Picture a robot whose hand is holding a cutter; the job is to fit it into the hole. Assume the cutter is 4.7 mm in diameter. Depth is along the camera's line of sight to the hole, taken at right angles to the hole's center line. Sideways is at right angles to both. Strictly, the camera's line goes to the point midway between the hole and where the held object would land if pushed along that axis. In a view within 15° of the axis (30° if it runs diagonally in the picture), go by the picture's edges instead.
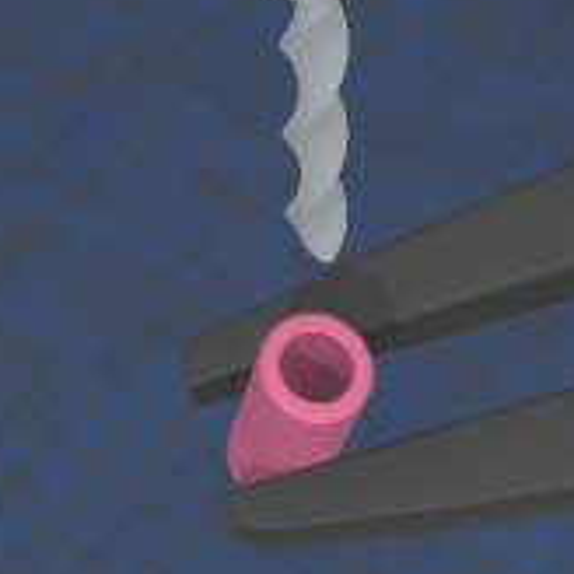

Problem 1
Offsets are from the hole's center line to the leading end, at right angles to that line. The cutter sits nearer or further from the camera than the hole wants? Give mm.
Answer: Further, 7.3 mm.
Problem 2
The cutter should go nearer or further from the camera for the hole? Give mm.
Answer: Nearer, 7.3 mm.
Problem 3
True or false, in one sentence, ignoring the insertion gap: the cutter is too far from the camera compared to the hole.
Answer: True, it is too far from the camera.
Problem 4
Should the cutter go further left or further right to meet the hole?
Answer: right
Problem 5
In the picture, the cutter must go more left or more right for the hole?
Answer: More right
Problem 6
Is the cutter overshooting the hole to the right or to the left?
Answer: left
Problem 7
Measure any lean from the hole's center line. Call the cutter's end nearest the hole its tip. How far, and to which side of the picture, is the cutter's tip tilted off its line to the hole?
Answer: 10.1° to the right
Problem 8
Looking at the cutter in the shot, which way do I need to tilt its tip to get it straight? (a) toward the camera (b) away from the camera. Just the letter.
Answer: b
